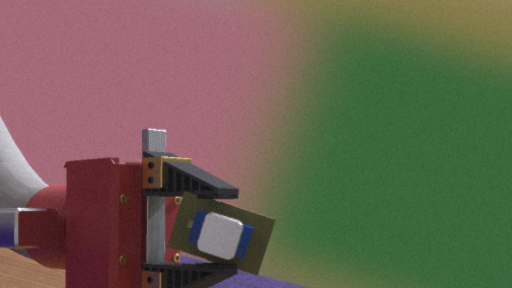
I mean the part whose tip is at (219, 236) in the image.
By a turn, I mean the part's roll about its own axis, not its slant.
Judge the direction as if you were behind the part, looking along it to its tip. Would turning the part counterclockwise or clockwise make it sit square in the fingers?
Clockwise
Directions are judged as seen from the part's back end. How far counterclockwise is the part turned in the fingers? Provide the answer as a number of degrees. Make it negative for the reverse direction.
17.1
